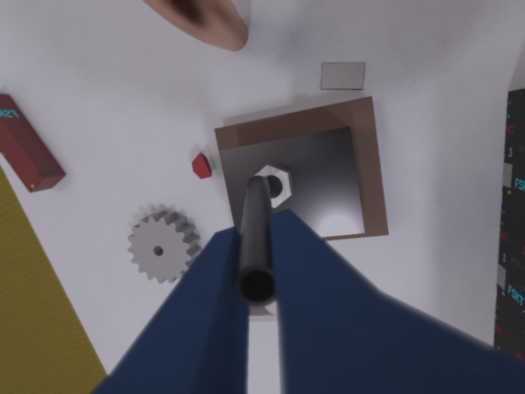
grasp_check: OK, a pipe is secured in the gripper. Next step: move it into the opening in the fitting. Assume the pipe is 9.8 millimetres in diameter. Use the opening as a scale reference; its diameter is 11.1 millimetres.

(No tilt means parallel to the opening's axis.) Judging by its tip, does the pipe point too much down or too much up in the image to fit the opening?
up
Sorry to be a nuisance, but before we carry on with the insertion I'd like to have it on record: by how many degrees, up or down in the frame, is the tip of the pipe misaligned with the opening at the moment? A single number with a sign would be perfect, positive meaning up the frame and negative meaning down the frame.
+3°
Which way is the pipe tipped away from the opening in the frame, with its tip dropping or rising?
rising
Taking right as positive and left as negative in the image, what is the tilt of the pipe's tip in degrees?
-15°
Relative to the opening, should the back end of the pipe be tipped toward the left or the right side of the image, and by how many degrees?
Toward the left side, 15 degrees
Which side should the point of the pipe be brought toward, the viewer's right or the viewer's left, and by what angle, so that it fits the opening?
The viewer's right, 15°
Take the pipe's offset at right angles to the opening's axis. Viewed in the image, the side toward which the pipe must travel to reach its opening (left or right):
Right
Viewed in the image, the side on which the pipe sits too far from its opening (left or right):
Left
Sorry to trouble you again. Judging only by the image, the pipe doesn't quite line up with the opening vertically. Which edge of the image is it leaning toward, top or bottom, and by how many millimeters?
Top, 3 mm
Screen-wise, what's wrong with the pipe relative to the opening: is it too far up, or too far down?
It's too far up on the screen.
